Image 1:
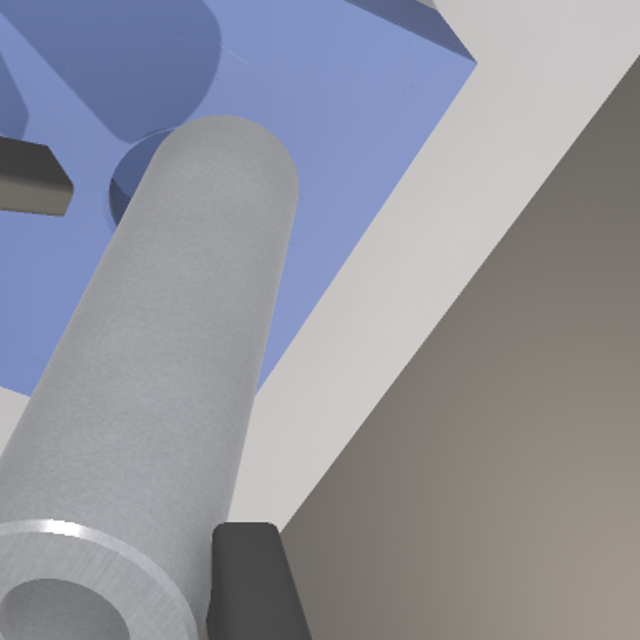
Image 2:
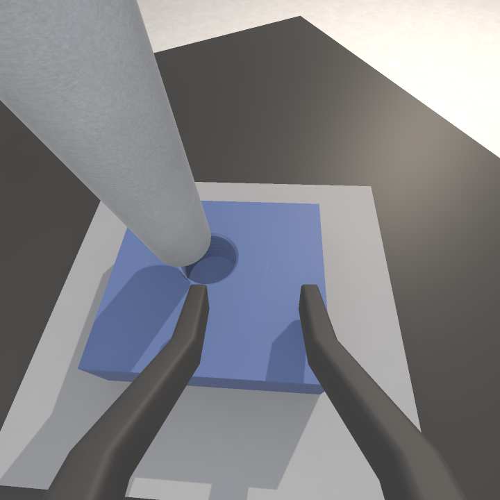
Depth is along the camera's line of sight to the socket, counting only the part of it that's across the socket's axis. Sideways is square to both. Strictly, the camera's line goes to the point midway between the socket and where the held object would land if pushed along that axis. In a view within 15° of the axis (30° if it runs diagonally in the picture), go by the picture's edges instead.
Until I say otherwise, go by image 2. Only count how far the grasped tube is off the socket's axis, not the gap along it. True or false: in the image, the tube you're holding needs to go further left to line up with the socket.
False

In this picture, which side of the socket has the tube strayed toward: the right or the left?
It has strayed toward the left.

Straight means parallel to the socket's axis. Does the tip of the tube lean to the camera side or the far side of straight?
It leans to the far side, by 14°.

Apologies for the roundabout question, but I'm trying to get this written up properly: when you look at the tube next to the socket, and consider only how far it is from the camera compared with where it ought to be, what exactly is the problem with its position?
It's too far from the camera

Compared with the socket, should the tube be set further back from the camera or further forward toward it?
Further forward
